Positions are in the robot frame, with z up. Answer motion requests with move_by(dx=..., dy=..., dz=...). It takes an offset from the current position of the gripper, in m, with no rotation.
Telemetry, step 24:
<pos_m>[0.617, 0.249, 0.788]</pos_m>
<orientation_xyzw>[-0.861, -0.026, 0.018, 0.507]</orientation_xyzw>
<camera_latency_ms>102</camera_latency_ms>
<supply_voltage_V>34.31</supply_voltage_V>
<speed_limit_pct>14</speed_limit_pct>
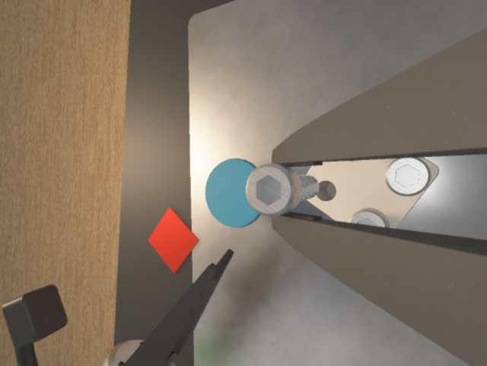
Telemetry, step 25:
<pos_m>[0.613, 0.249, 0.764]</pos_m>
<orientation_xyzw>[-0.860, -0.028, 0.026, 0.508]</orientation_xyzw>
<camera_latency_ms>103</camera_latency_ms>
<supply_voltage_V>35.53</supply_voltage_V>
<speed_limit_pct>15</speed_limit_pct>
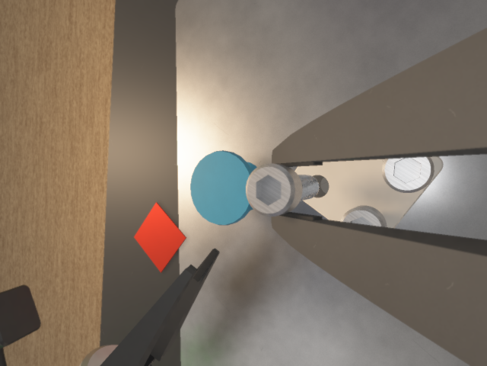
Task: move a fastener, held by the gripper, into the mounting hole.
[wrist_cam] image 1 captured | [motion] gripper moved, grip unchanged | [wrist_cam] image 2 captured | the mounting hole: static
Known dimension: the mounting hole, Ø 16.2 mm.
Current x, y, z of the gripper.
[0.613, 0.249, 0.764]
